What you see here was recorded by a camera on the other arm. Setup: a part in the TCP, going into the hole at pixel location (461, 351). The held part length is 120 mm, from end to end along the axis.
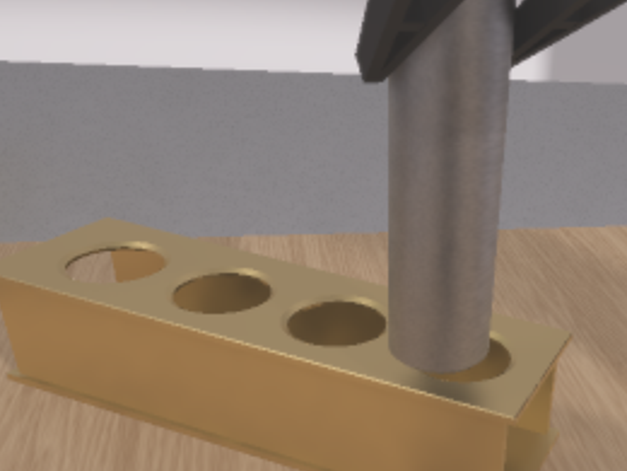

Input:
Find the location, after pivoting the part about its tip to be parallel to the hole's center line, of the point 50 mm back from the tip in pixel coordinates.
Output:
(444, 180)
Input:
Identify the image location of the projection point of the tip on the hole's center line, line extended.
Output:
(462, 328)
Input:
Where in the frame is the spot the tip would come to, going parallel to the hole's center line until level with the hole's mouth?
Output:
(437, 375)
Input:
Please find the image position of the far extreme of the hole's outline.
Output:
(461, 327)
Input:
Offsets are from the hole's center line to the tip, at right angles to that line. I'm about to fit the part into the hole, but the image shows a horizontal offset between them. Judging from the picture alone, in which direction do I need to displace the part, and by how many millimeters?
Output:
Right, 6.7 mm.
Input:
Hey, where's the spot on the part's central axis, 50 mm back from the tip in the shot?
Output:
(445, 180)
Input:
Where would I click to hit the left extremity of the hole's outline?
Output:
(411, 349)
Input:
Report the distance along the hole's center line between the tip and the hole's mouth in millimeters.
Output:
8.4 mm
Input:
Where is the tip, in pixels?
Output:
(438, 350)
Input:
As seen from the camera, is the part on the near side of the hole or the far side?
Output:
near
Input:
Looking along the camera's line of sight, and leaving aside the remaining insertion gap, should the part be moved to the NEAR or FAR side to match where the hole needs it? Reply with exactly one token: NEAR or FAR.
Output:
FAR
